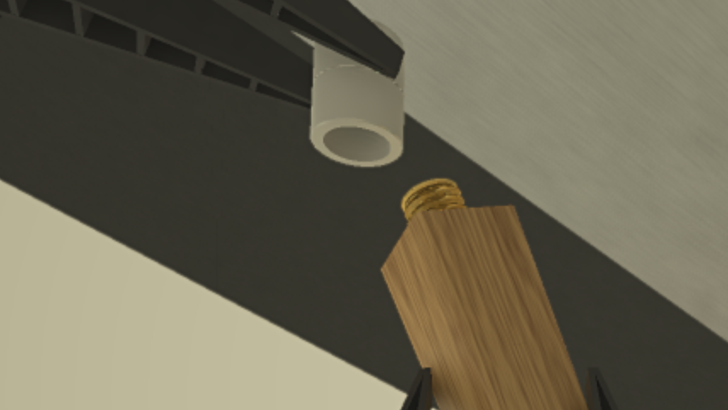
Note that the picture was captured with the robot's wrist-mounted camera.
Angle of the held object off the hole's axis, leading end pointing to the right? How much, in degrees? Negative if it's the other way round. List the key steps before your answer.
Leading end at (429, 195)
50 mm back along its center line: (497, 369)
If it were straight, that would be at (426, 383)
The difference has a component of 69.1 px to the right
At about 3.98 px/mm, that's 69.1 / 3.98 = 17.4 mm
Its rear end leans asin(17.4 / 50) = 20° that way, so its leading end points to the left
Answer: -20

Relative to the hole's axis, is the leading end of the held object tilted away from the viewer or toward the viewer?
Away
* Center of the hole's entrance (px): (357, 145)
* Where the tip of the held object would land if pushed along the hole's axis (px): (430, 146)
